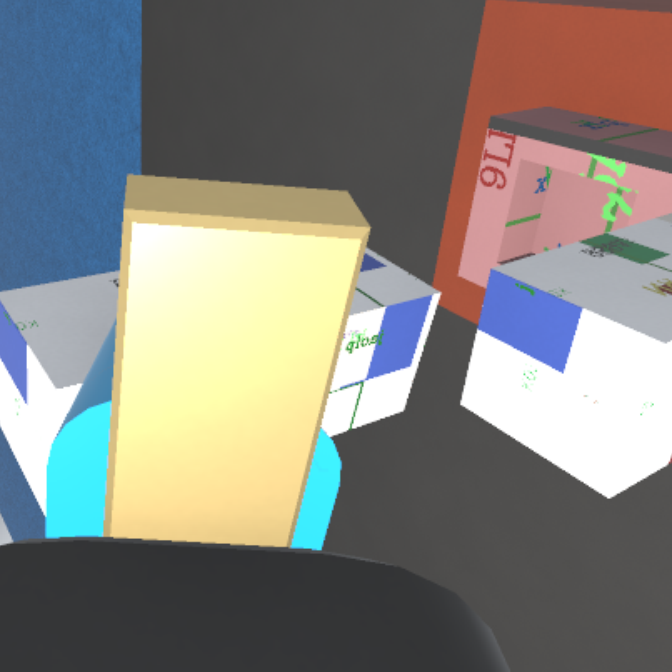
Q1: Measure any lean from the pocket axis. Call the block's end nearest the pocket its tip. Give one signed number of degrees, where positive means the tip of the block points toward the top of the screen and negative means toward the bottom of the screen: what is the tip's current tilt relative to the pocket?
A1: -2.3

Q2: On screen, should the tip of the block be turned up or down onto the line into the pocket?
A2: up

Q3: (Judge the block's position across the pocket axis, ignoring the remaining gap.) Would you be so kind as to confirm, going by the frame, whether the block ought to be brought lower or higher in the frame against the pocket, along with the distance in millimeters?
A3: Higher, 6.3 mm

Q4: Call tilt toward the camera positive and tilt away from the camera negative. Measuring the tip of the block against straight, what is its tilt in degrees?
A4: -1.7°

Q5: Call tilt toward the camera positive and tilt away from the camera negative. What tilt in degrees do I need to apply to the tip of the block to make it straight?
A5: +1.7°

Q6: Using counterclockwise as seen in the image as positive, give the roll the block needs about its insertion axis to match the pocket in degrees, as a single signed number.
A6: 4.8

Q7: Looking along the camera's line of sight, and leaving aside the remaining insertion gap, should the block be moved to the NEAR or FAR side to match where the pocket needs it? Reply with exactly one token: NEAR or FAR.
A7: NEAR

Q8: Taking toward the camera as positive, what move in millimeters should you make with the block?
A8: 3.7 mm

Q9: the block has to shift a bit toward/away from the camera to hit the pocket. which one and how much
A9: toward, 3.7 mm
